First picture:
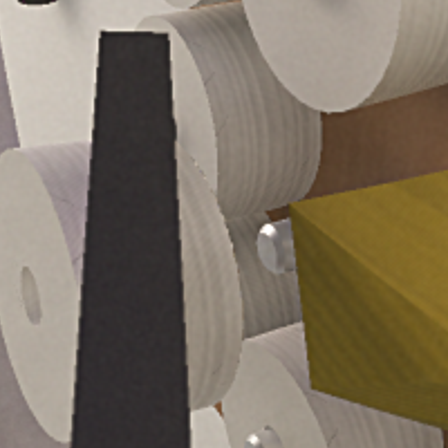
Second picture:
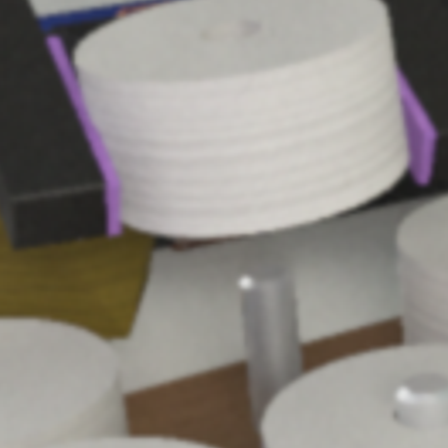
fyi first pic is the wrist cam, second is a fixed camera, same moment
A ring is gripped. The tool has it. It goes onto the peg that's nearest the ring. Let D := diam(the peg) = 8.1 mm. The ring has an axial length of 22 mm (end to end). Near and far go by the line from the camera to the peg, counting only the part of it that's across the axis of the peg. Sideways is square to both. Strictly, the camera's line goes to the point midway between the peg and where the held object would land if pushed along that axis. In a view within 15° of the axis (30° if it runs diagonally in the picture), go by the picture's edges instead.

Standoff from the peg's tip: 15.2 mm
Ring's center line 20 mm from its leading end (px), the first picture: x=41, y=294
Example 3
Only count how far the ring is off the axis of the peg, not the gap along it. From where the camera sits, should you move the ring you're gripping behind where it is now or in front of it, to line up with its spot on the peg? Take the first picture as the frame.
In front
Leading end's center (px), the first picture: x=171, y=270
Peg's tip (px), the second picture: x=265, y=272
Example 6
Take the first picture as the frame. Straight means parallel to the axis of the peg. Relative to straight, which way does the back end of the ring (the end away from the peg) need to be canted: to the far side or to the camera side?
Far side
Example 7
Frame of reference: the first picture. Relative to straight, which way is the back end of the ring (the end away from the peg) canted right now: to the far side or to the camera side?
Camera side
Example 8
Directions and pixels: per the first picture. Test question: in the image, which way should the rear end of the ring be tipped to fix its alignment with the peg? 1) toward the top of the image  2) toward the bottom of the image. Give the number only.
2
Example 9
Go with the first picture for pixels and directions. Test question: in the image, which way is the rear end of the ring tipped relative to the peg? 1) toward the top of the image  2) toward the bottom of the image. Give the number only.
1
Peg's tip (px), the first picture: x=266, y=251
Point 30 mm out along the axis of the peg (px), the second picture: x=245, y=74
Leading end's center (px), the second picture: x=259, y=177
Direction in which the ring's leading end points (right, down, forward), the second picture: [0.09, 0.89, 0.45]
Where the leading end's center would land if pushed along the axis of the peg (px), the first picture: x=261, y=246
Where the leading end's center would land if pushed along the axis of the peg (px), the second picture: x=269, y=275
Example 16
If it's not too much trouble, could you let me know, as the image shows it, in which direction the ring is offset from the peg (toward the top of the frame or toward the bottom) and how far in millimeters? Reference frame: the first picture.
Toward the top of the frame, 1.0 mm
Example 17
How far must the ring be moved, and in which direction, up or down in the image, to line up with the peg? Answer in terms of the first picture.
1.0 mm down
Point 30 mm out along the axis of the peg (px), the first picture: x=79, y=300
